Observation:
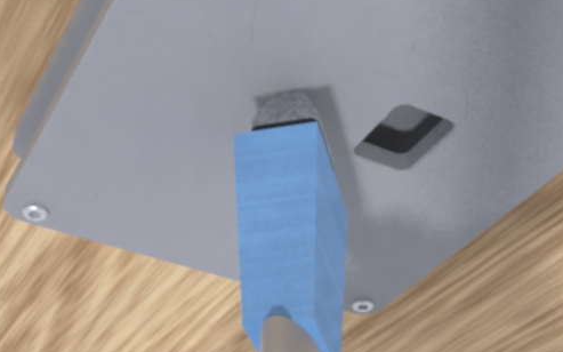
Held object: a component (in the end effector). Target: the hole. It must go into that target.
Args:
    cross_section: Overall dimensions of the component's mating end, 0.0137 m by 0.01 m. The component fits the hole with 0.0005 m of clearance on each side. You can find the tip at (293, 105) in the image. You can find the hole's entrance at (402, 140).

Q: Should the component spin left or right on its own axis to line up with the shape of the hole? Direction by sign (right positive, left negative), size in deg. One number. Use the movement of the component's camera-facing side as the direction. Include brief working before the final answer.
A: Across its tip, its midline runs from (277, 108) to (309, 103)
Matched to the hole, that would run from (278, 100) to (308, 110)
So it's rolled about 42° left
Answer: 42

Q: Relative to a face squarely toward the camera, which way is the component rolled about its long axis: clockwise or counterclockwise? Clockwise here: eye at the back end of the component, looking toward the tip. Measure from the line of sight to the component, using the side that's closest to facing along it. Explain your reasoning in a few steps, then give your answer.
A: Across its tip, its midline runs from (277, 108) to (309, 103)
Square to the camera, that would run from (276, 105) to (310, 105)
So it's rolled about 13° counterclockwise
Answer: Counterclockwise

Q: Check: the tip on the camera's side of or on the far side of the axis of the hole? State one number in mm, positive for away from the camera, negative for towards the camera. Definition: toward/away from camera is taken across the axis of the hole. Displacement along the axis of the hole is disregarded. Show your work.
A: Tip at (293, 105), hole at (402, 140)
Gap along the axis ≈ 0.2 mm
Pushed straight in, it lands at (293, 104)
Its miss has a component of 40.7 px towards the camera
Scale that way ≈ 4.07 px/mm
Offset = 40.7 / 4.07 = 10.0 mm
Answer: -10.0

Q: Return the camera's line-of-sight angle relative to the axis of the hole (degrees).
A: 52

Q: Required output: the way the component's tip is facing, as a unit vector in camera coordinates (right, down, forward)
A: [0.01, -0.88, 0.48]

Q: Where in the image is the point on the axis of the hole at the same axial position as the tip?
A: (402, 141)

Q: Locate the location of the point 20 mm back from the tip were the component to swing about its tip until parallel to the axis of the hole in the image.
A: (293, 213)
